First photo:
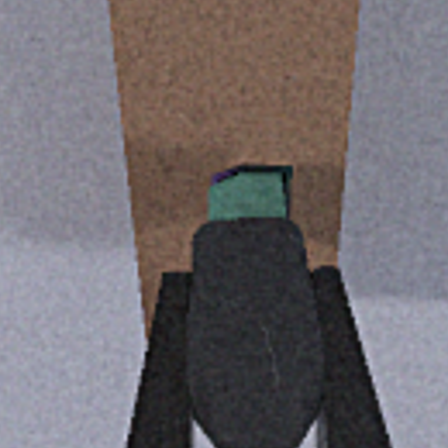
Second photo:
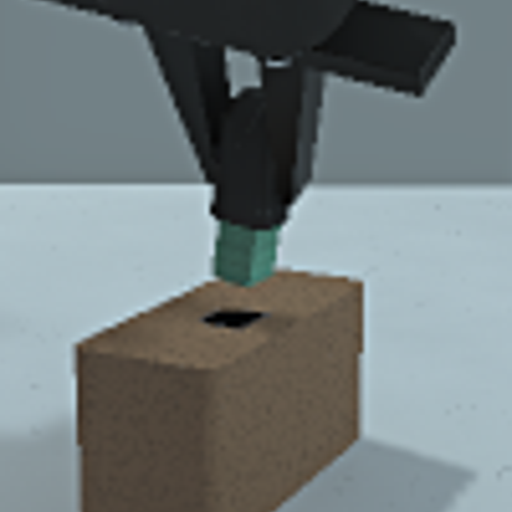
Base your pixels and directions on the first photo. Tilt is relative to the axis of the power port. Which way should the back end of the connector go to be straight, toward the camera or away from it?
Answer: Away from the camera, by 2°.
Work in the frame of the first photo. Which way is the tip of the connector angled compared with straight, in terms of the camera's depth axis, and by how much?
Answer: Away from the camera, 2°
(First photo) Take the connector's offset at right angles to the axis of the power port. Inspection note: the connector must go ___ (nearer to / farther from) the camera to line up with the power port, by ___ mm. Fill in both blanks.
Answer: Farther from, 4 mm
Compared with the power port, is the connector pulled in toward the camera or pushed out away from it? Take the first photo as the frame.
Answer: Pulled in
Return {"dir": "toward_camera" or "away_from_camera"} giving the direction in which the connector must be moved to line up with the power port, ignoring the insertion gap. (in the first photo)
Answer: {"dir": "away_from_camera"}
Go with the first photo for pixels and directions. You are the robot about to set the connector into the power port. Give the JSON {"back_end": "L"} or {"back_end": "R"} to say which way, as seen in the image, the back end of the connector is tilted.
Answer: {"back_end": "R"}
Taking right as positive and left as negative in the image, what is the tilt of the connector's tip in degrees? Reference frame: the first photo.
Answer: -8°
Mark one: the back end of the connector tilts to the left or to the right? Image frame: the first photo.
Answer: right
